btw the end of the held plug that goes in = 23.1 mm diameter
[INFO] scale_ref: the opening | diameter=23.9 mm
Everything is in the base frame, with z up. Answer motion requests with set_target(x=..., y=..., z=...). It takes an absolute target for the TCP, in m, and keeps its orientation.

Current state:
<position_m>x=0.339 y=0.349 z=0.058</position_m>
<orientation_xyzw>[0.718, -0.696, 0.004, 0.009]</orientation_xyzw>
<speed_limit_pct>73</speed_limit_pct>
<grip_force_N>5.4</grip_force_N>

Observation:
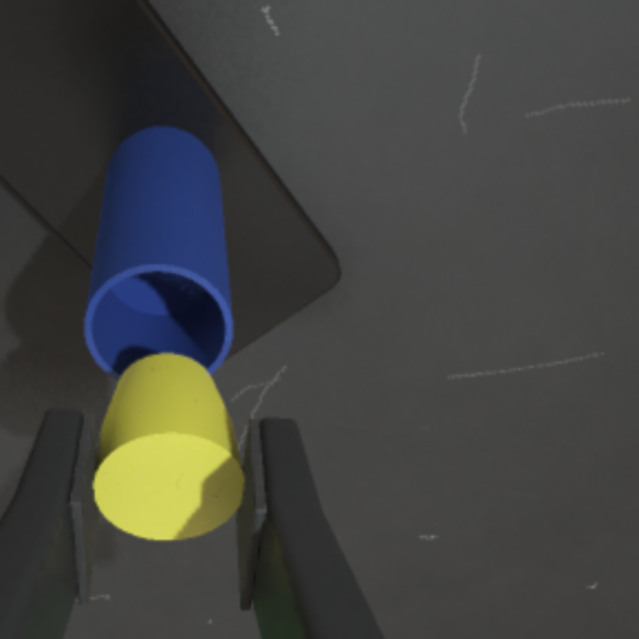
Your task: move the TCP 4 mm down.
set_target(x=0.339, y=0.349, z=0.054)
